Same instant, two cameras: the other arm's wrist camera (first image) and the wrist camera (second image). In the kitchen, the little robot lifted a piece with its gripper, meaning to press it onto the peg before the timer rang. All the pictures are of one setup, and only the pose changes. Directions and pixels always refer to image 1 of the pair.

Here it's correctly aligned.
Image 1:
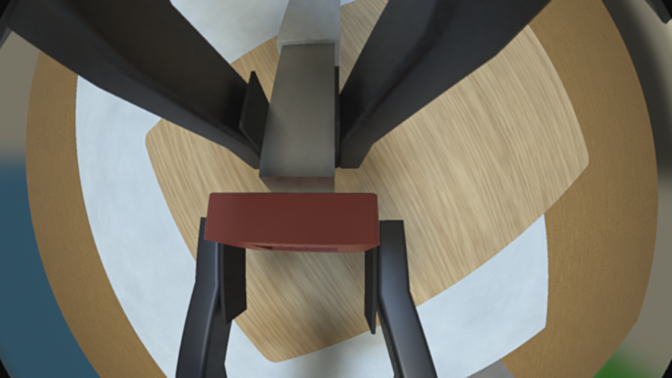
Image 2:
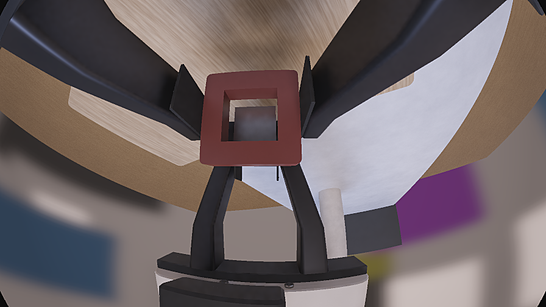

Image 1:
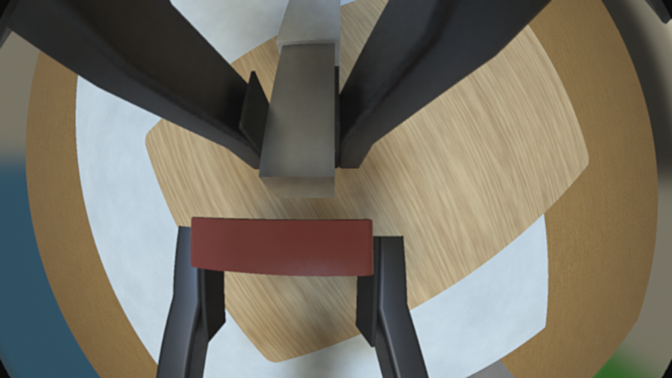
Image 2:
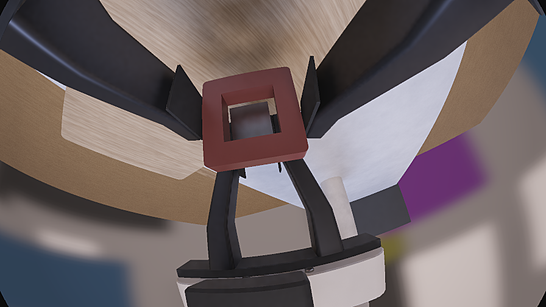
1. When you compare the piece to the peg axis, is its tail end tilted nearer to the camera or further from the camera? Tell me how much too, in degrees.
further, 7°

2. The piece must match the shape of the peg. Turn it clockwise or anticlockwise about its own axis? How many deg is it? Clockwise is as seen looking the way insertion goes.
anticlockwise, 1°

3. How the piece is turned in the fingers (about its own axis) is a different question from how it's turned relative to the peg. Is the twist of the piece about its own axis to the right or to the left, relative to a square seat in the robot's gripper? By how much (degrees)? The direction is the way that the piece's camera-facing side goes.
left, 9°

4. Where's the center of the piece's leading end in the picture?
(290, 223)

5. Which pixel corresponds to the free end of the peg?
(300, 188)

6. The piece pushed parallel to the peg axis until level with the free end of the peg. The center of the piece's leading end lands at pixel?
(292, 184)
